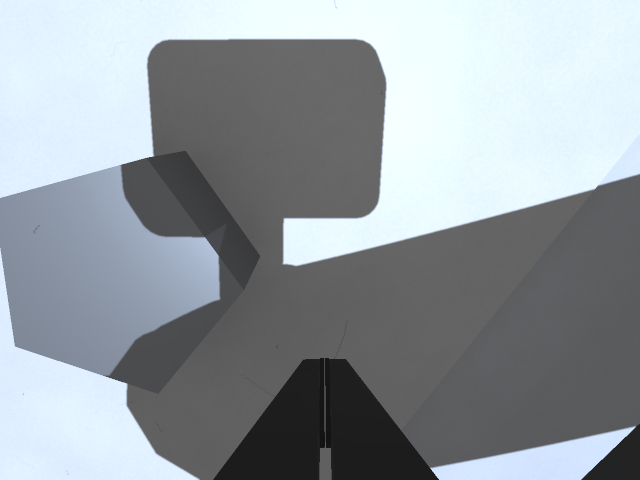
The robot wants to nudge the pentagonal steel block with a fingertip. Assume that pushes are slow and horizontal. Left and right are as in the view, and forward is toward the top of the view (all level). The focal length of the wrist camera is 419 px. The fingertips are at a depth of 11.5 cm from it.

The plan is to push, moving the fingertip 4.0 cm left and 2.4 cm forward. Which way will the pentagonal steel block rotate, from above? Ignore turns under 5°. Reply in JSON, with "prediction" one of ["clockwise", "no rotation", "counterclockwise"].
{"prediction": "no rotation"}

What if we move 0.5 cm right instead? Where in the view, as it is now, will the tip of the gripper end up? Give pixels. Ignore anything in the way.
(343, 365)

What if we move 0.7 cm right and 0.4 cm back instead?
(348, 379)

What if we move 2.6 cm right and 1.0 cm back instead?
(418, 398)
